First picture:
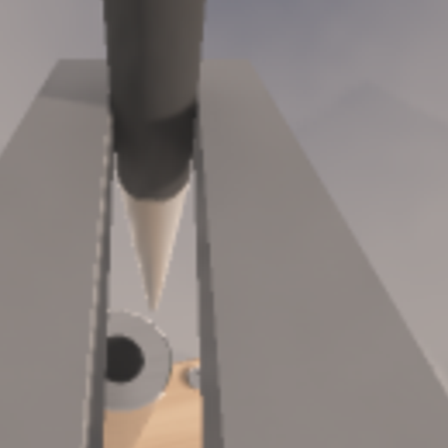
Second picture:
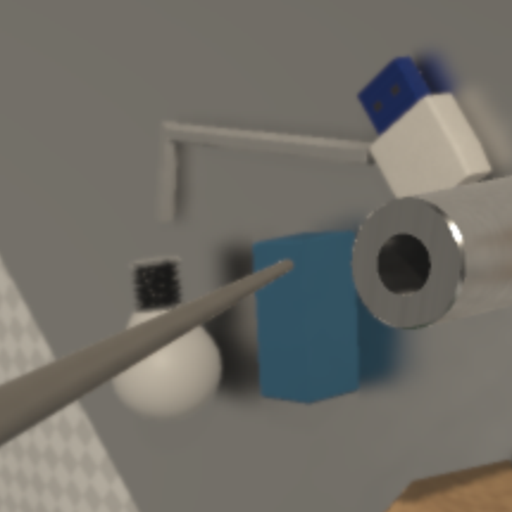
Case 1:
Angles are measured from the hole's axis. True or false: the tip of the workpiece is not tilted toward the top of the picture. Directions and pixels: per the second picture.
False
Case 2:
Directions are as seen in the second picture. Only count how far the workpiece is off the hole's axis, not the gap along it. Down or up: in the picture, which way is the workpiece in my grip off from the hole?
up
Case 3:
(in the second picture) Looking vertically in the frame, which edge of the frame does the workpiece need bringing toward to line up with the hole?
The bottom edge
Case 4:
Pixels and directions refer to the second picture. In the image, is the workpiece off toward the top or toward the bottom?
Top
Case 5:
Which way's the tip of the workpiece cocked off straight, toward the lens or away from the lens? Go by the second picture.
Away
